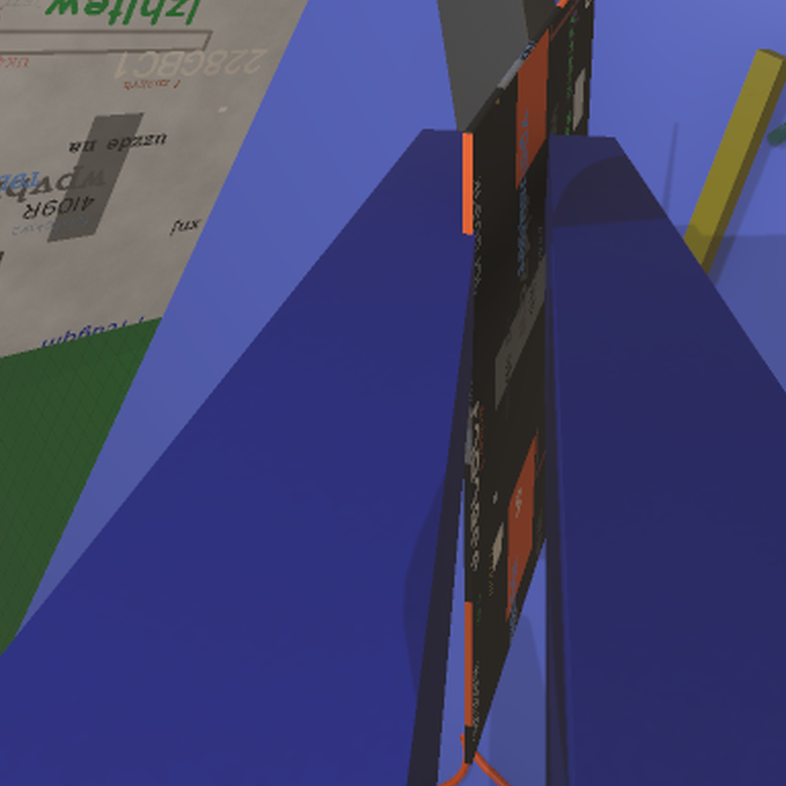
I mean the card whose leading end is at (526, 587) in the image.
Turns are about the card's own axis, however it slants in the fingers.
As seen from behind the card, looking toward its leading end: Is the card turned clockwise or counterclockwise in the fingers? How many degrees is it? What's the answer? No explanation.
14° clockwise
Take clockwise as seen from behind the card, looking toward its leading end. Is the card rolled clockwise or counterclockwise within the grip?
Clockwise
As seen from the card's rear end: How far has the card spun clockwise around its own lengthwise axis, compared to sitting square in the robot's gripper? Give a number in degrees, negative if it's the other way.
14
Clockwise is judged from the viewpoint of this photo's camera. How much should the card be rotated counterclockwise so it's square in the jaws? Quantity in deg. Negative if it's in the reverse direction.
14
